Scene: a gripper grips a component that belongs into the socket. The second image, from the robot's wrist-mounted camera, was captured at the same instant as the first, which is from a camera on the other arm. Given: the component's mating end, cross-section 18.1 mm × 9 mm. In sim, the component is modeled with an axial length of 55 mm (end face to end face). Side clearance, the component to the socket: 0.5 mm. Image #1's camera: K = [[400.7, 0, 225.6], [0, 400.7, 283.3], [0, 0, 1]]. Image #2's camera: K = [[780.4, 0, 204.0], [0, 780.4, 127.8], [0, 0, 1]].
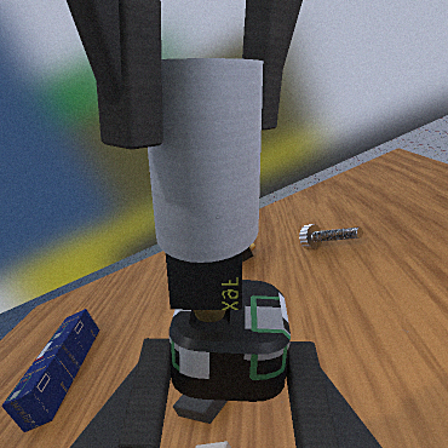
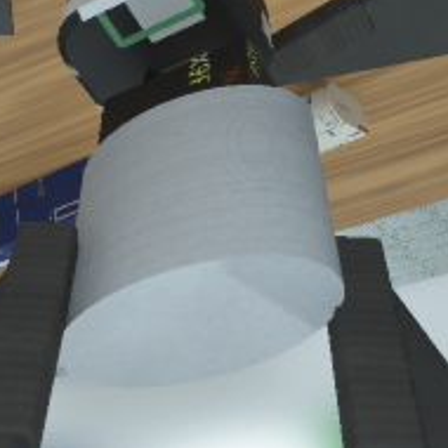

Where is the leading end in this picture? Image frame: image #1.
(211, 307)

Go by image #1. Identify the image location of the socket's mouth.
(210, 311)

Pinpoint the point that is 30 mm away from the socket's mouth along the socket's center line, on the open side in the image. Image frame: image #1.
(212, 195)

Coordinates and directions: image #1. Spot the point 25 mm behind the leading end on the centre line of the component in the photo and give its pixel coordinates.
(207, 211)

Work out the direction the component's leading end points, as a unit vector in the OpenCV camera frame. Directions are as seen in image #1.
[0.01, 0.89, 0.46]

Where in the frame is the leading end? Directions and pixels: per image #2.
(194, 74)

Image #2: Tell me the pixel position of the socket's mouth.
(192, 71)

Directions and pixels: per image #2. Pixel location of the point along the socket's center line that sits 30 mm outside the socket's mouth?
(189, 182)

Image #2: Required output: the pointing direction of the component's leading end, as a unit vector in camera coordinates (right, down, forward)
[-0.01, -0.65, 0.76]

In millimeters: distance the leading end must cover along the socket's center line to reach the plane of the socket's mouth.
1 mm

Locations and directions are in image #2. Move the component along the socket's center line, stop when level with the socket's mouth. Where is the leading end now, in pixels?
(194, 70)

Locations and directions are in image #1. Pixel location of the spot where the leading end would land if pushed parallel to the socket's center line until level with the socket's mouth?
(211, 312)

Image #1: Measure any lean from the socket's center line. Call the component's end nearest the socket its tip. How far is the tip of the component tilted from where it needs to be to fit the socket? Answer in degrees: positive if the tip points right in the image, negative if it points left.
+2°

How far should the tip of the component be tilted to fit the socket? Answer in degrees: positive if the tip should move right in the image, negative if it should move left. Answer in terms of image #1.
-2°

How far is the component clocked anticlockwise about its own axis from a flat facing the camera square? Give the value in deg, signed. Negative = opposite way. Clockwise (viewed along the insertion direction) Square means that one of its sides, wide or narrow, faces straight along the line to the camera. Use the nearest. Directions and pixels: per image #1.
-5

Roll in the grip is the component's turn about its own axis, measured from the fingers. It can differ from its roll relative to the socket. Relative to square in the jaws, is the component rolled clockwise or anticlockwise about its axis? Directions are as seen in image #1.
anticlockwise

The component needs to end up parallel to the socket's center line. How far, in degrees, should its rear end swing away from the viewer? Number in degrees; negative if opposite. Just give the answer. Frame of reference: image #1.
0
